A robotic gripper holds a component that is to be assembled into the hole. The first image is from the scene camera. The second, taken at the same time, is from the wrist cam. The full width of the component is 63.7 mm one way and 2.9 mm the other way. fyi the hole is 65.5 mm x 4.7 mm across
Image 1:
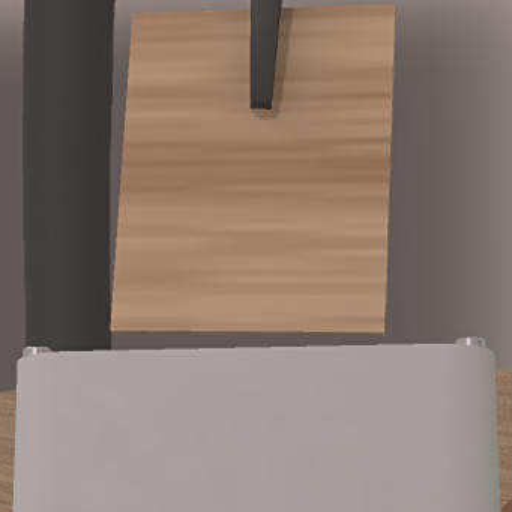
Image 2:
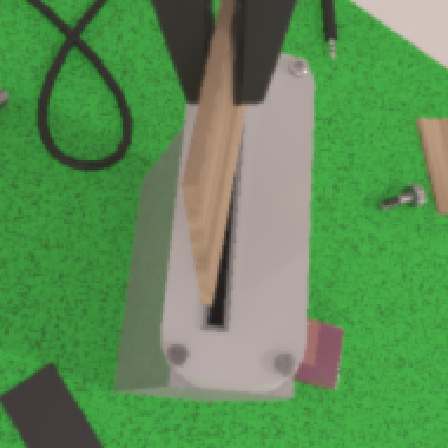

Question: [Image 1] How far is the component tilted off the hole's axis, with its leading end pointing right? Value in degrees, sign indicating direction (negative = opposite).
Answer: -2.9

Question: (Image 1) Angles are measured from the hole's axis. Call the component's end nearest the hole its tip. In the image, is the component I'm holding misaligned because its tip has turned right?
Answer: No

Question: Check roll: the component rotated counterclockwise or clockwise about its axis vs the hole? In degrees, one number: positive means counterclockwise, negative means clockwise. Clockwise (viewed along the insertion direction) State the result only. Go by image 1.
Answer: -4.8

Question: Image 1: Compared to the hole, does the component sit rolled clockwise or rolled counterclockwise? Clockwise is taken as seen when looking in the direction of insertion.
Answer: Clockwise

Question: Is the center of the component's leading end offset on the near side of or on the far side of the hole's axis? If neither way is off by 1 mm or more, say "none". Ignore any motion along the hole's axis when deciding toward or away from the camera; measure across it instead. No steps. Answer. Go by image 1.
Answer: none

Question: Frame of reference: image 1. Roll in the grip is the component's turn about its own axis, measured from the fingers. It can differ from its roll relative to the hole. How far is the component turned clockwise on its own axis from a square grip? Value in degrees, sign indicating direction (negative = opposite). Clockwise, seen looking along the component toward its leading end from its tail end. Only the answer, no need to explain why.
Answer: 9.8

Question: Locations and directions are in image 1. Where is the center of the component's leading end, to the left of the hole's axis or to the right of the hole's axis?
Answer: Right

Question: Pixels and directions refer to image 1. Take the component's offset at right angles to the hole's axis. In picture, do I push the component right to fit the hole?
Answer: No
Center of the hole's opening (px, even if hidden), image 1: [233, 370]
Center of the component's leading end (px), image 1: [245, 333]
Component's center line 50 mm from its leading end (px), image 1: [256, 129]
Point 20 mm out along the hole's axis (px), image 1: [233, 286]
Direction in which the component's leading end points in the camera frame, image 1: [-0.06, 0.97, -0.22]
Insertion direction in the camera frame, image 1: [-0.01, 0.97, -0.23]
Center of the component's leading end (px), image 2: [225, 196]
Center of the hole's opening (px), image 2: [224, 215]
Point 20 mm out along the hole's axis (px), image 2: [223, 192]
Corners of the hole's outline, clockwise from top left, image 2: [225, 117], [240, 118], [223, 326], [207, 325]
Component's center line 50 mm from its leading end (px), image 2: [224, 109]
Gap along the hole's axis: 0.0087 m
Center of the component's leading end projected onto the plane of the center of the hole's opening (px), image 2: [225, 206]
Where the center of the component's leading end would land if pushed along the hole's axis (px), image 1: [245, 370]
